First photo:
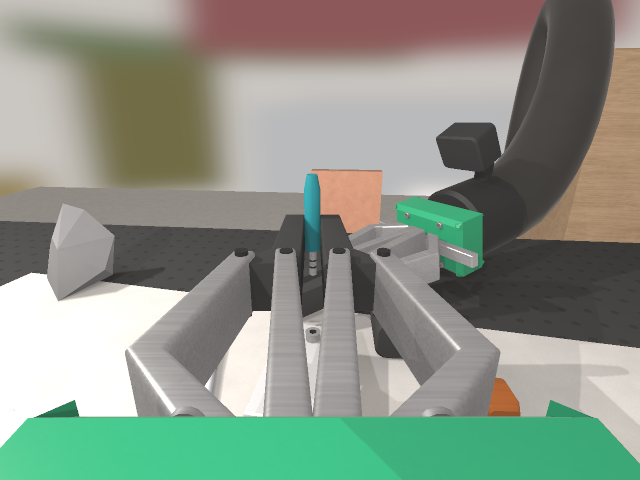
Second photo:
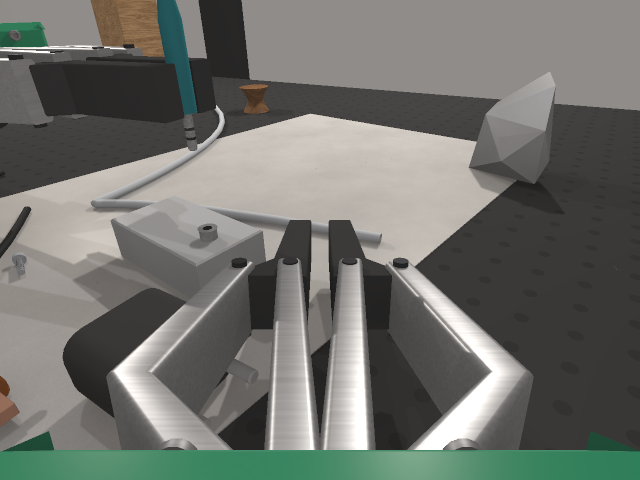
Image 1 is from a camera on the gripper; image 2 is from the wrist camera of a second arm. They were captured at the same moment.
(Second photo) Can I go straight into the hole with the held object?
Yes. It's lined up and straight, so guide it straight in.
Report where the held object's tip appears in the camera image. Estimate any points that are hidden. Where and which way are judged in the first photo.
(313, 274)
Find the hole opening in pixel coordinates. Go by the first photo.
(312, 331)
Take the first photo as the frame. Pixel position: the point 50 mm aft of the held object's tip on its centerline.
(312, 176)
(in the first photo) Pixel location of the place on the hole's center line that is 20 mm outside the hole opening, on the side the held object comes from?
(312, 298)
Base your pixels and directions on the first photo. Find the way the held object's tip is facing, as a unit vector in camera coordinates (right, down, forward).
[0.01, 0.94, 0.33]
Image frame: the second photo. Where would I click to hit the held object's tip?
(193, 150)
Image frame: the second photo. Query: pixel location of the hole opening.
(207, 228)
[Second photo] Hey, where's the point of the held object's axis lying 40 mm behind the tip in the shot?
(172, 32)
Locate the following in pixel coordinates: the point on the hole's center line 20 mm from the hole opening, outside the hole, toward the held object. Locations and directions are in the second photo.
(199, 183)
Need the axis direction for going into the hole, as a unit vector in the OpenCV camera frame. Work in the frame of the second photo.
[0.03, 0.87, 0.49]
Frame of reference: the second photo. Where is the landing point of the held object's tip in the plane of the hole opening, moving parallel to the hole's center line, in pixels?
(207, 228)
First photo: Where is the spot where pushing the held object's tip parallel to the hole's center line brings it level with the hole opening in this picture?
(313, 331)
